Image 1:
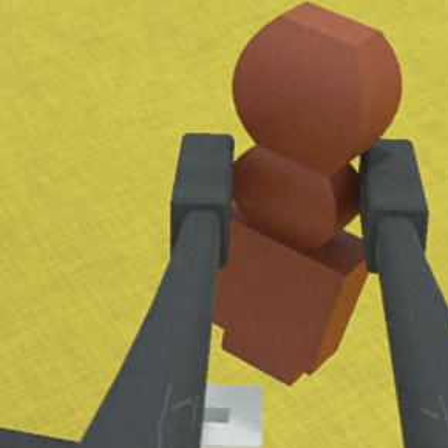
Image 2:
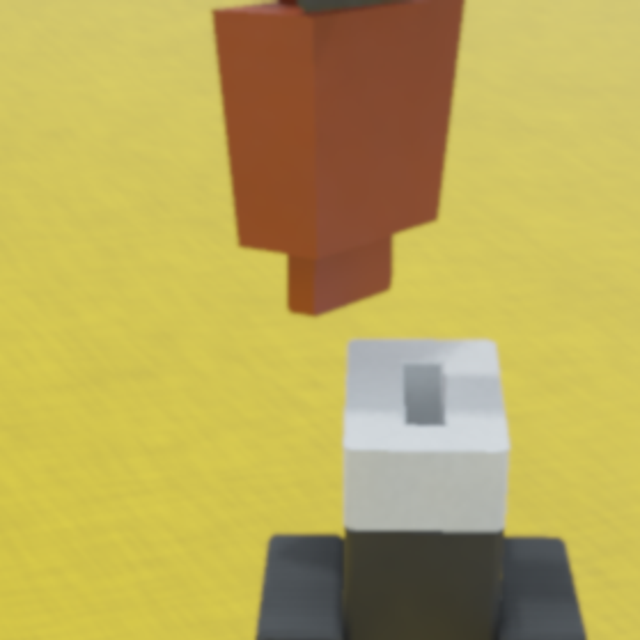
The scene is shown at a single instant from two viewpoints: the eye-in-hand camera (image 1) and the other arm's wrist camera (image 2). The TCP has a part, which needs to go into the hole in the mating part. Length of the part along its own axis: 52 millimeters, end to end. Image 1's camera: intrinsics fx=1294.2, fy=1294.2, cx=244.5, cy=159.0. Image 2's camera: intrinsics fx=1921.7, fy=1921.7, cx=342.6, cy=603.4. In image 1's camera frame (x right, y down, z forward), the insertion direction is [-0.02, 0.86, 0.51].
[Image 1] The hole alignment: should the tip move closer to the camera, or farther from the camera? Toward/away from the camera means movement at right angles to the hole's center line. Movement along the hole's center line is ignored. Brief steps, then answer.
Image 1: tip at (260, 363), hole at (183, 412)
Image 2: tip at (340, 301), hole at (423, 391)
Let g be the gap along the axis, d the offset away from image 1's camera, and s the offset to the right in image 1
s ≈ 10.3 mm
In image 1 it looks 6.4 mm out along the axis: 0.75 g + 0.66 d - 0.03 s = 6.4
In image 2 it looks -6.9 mm across the axis (right is positive): -1.0 d - 0.06 s = -6.9
Solving: g = 3.4 mm, d = 6.3 mm
So: closer

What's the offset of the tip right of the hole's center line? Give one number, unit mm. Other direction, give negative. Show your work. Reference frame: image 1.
Tip at (260, 363), hole at (183, 412)
Gap along the axis ≈ 3.4 mm
Pushed straight in, it lands at (259, 382)
Its miss has a component of 75.7 px right
Scale that way ≈ 7.35 px/mm
Offset = 75.7 / 7.35 = 10.3 mm
So: 10.3

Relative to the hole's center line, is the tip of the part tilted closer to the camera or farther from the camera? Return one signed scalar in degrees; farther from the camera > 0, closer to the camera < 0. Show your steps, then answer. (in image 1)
If it were straight, the part would be seen about 51° from end-on
It's seen about 51° from end-on
Its rear end leans 51 - 51 = 0°
So: 0

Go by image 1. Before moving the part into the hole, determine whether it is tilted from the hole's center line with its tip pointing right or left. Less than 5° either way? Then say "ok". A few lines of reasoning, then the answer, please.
Tip at (260, 363)
50 mm back along its center line: (327, 36)
If it were straight, that would be at (271, 30)
The difference has a component of 55.8 px right
At about 8.53 px/mm, that's 55.8 / 8.53 = 6.5 mm
Its rear end leans asin(6.5 / 50) = 7° that way, so its tip points left
So: left

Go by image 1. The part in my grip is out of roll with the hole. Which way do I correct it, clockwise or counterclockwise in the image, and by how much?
Counterclockwise, by 32°.

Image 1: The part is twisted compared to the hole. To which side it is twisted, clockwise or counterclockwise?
Clockwise

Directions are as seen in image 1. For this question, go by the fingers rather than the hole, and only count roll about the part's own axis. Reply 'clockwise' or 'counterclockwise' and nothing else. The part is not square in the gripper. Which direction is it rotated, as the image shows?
clockwise
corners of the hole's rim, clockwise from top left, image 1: (139, 403), (229, 406), (228, 422), (137, 418)
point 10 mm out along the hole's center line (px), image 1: (183, 354)
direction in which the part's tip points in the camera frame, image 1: [-0.15, 0.85, 0.51]
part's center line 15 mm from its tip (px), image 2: (342, 111)
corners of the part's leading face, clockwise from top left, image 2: (289, 313), (364, 286), (390, 290), (315, 317)
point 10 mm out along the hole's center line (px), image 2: (427, 267)
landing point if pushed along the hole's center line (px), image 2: (340, 340)

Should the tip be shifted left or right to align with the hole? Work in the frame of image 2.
right

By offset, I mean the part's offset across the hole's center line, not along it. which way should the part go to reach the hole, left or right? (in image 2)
right
